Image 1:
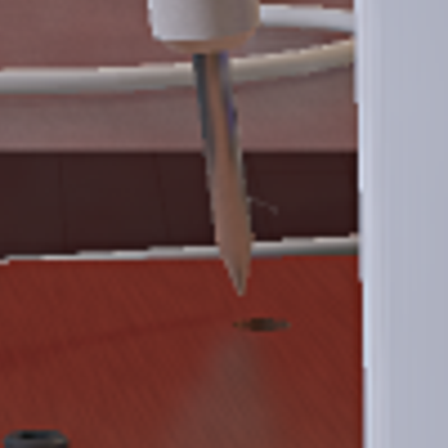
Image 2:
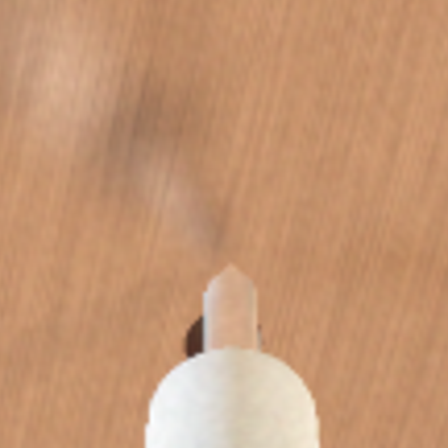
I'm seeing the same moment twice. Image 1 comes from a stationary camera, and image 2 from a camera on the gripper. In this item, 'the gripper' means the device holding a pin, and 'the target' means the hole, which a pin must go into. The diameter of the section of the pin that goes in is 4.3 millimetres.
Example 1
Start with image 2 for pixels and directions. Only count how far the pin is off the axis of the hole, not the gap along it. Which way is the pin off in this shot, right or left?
It's off to the right.
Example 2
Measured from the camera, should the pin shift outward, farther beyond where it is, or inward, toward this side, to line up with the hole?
Outward
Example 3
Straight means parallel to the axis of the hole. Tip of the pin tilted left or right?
Right
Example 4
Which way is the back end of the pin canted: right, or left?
It's canted left.
